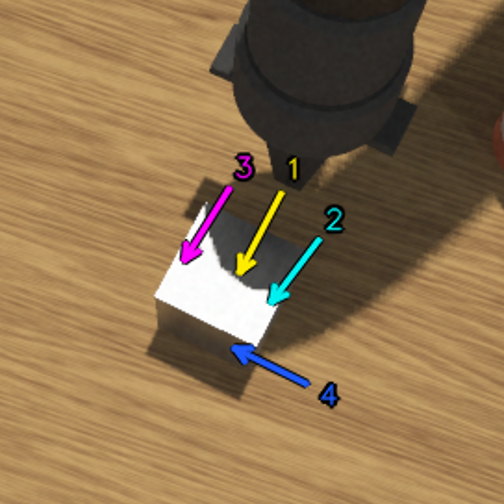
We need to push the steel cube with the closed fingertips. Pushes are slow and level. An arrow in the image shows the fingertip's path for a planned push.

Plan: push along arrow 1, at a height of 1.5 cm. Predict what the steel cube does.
It slides along with almost no turn.
